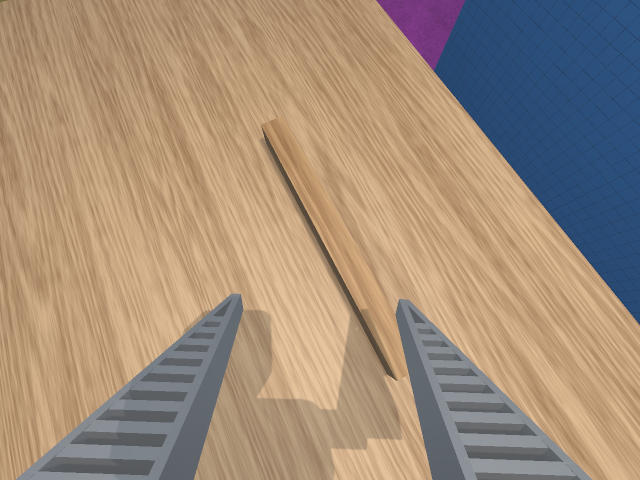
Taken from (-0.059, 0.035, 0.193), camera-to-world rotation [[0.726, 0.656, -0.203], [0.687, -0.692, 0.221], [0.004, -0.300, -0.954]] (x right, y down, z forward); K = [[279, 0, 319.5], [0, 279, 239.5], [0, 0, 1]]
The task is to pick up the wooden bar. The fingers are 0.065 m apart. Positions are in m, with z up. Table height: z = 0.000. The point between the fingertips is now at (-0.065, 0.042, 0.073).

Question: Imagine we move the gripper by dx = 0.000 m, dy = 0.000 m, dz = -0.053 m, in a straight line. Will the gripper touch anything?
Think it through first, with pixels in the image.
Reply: Path of the gripper's tip: (319, 304) to (319, 311)
Height above the table: 0.073 m to 0.020 m
After 0.047 m, a finger hits the wooden bar at (378, 318).
Answer: Yes

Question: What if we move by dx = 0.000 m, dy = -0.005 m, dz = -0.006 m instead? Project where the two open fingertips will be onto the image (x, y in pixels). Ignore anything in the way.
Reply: (236, 311) and (386, 316)

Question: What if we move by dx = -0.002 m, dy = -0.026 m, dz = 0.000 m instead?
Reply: (189, 345) and (351, 351)

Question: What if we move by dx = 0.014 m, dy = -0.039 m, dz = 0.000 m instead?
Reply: (190, 403) and (361, 409)

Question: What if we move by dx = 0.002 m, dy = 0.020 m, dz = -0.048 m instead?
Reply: (290, 287) and (399, 291)

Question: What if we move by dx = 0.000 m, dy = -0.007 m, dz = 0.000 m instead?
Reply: (230, 313) and (387, 318)

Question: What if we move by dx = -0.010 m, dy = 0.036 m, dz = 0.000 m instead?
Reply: (286, 226) and (429, 231)

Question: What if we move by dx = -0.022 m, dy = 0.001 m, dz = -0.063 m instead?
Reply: (246, 284) and (345, 287)

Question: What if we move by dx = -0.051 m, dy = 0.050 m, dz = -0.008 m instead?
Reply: (251, 163) and (376, 167)
